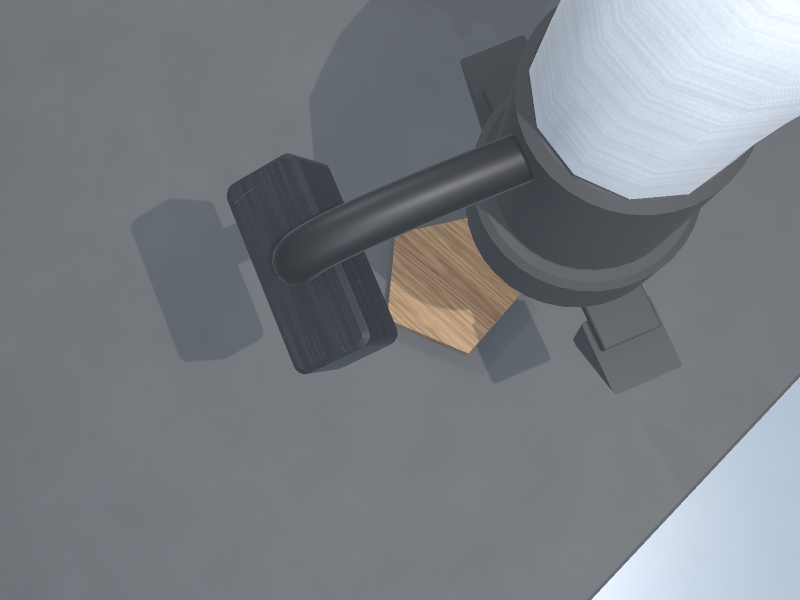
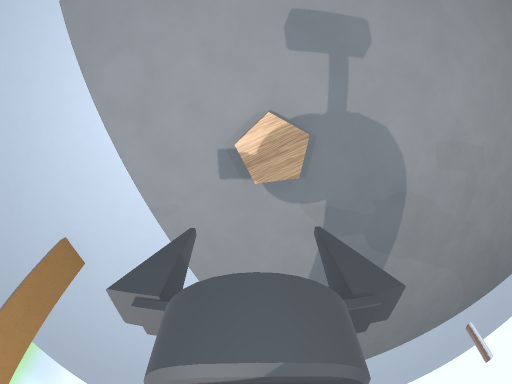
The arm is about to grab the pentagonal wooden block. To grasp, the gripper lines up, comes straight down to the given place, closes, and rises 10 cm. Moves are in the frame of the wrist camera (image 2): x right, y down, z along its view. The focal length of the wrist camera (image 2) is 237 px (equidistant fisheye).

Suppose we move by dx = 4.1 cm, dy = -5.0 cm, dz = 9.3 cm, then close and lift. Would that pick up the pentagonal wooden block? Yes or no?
No

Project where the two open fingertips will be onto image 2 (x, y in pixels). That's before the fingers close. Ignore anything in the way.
(255, 170) and (329, 170)

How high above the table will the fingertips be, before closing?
0.7 cm
